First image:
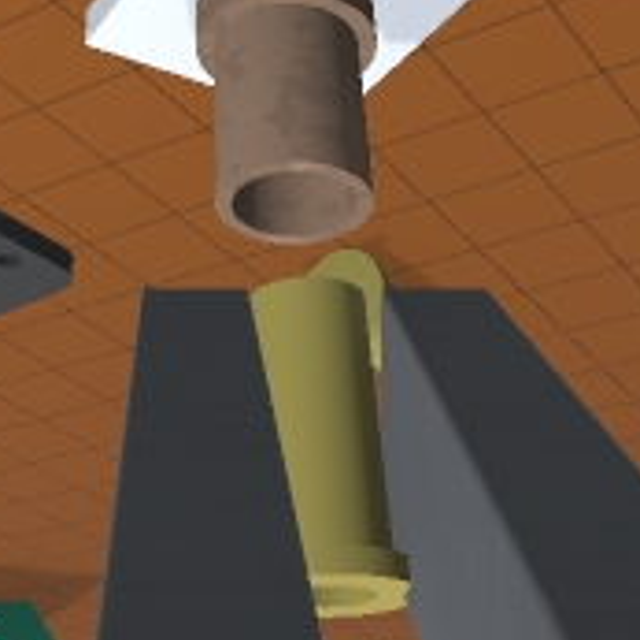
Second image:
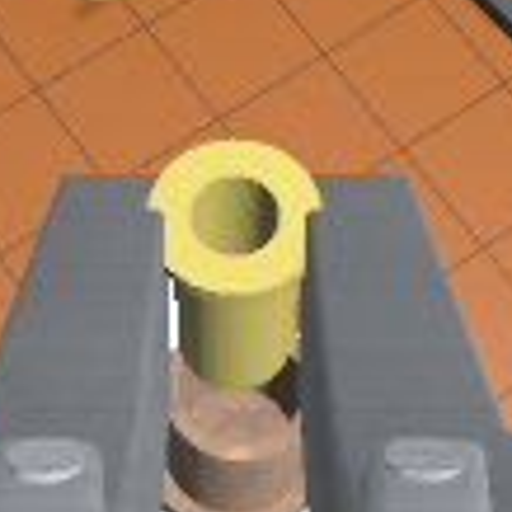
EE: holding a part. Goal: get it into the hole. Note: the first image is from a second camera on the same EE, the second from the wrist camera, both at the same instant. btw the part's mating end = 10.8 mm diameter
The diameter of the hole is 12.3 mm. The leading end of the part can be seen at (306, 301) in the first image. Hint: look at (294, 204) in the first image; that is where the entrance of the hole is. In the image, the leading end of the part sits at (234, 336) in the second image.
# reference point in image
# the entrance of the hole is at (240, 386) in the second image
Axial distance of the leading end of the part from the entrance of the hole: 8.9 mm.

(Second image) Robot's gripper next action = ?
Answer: Tilt the part's back end 2° right and 3° towards the camera, pivoting on its tip. Shift the part 1.0 mm right and 1.6 mm towards the camera. Then push it straight in.
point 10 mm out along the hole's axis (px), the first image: (299, 303)
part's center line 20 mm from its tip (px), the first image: (326, 540)
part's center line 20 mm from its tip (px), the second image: (234, 238)
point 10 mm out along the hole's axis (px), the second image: (244, 349)
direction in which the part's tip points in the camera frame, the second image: [0.00, 0.44, 0.90]
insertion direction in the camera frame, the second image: [-0.03, 0.39, 0.92]
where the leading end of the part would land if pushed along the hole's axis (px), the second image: (232, 369)
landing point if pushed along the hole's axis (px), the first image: (301, 213)
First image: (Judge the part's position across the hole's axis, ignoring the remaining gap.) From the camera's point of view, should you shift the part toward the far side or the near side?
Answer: The near side
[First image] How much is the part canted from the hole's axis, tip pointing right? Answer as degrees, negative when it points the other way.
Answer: -1
